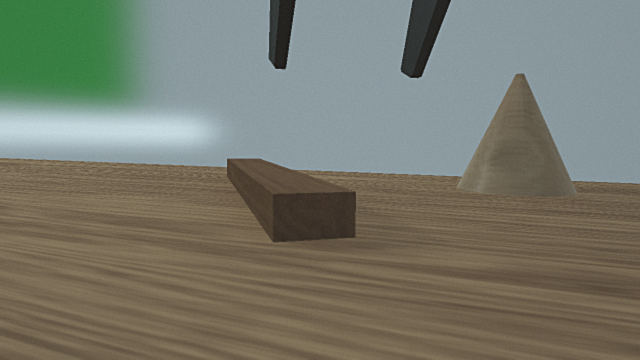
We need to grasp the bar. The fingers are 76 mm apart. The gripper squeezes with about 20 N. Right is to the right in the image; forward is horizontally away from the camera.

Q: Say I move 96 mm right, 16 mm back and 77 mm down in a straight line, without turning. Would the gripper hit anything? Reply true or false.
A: true
